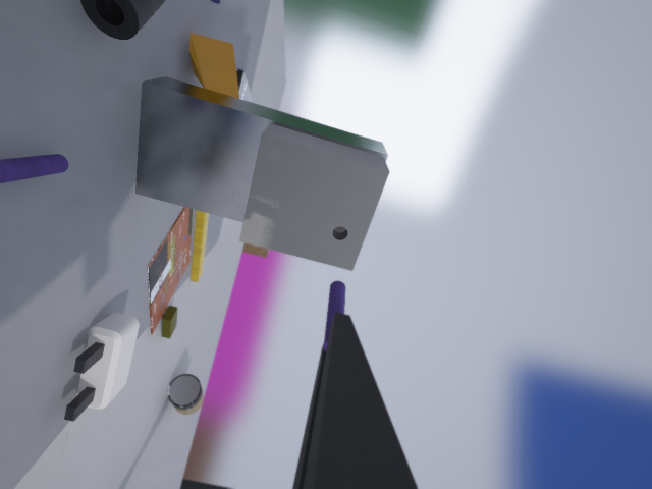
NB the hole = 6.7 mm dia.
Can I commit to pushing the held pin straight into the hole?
No. Swing the held pin's back end 2 degrees right and 2 degrees farther from the camera, pivoting on its tip. Shift the held pin 1.1 mm right and 3.1 mm closer to the camera. Then slide it straight in.
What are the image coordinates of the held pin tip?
(337, 287)
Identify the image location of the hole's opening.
(340, 233)
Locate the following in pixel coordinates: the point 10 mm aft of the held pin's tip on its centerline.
(336, 303)
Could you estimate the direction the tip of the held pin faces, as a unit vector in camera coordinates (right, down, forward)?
[0.07, -0.43, 0.90]
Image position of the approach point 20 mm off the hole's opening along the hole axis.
(340, 255)
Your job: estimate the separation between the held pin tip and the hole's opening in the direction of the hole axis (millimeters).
37.7 mm
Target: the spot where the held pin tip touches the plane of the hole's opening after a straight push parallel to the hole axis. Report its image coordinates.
(337, 239)
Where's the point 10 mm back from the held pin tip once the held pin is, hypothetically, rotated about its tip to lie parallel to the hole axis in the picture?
(337, 304)
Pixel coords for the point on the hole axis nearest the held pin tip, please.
(341, 280)
